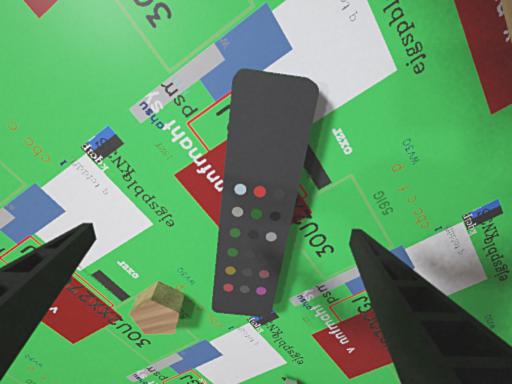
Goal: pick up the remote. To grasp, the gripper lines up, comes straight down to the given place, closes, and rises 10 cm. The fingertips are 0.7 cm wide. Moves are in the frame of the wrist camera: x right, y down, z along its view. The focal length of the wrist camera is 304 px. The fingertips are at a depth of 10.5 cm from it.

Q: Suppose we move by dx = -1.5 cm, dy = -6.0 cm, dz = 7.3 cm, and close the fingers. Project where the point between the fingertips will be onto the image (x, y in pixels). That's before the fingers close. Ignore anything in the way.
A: (210, 113)

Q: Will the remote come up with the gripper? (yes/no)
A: no

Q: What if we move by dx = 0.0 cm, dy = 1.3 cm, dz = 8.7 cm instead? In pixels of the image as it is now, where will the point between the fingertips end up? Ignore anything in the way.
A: (237, 235)

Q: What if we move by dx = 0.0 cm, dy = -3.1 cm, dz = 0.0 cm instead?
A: (223, 144)
